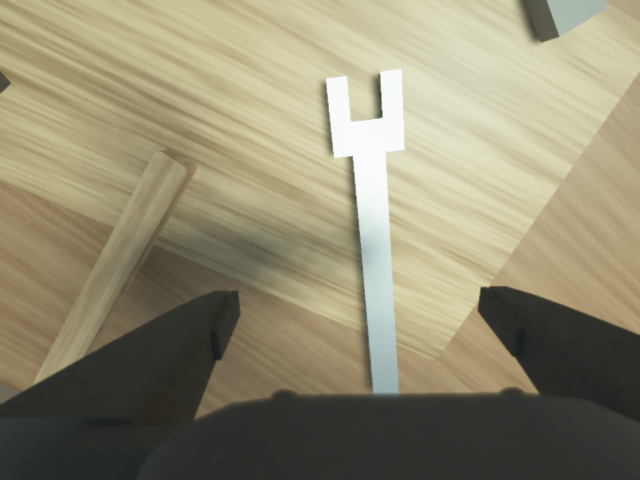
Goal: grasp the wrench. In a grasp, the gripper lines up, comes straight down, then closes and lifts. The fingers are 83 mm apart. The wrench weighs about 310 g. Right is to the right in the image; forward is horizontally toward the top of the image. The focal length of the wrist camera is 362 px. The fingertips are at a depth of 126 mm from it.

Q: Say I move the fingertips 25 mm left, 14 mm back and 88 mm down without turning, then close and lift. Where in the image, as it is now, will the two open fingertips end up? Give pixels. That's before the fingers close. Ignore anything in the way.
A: (232, 249) and (373, 246)

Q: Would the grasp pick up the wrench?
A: No.

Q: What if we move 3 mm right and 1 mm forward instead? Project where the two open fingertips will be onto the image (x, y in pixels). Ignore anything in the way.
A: (249, 300) and (488, 296)

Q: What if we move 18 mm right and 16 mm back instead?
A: (292, 341) and (522, 338)

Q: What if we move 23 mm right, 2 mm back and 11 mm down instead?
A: (307, 292) and (527, 288)

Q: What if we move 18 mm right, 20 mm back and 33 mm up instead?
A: (281, 424) and (579, 422)

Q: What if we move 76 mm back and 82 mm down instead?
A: (277, 345) and (409, 343)

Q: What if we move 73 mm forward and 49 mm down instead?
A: (253, 87) and (456, 81)

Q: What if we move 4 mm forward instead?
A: (238, 291) and (480, 287)
